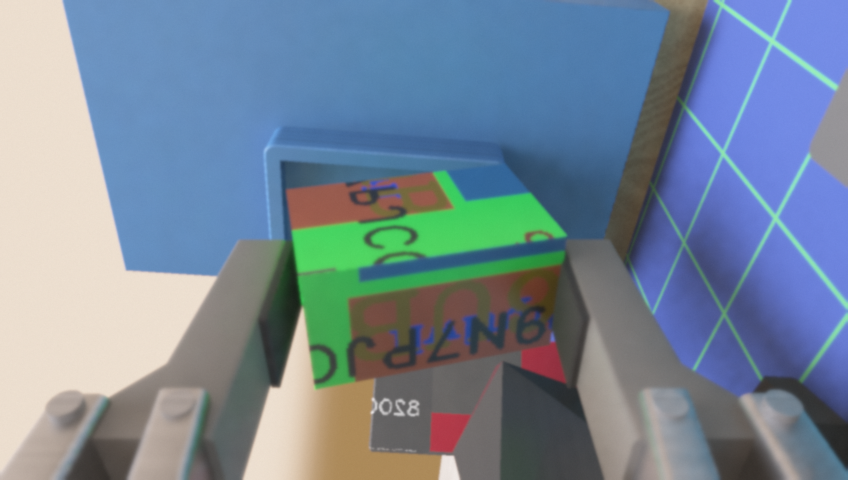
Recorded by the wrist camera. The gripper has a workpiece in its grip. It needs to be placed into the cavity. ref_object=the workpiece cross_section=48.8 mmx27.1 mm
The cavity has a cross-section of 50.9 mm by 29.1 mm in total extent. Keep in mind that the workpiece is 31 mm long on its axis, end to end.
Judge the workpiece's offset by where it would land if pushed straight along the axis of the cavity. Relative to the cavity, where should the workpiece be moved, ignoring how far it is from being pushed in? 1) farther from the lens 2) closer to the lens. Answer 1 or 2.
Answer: 1
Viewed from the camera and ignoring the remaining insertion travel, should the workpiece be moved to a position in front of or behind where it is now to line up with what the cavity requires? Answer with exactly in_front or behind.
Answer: behind
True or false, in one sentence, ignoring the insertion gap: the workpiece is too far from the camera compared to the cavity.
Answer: False, it is not too far from the camera.
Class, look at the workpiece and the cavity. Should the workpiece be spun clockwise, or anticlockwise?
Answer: clockwise
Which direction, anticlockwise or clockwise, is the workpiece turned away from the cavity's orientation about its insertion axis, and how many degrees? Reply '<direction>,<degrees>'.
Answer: anticlockwise,4.7
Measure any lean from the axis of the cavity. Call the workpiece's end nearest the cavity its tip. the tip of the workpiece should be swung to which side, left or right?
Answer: right
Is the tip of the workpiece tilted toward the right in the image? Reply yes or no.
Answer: no
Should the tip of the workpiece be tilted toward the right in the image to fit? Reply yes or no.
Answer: yes
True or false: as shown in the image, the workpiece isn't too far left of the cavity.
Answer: True
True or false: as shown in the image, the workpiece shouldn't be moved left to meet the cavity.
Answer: False
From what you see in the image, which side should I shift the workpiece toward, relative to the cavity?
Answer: The left
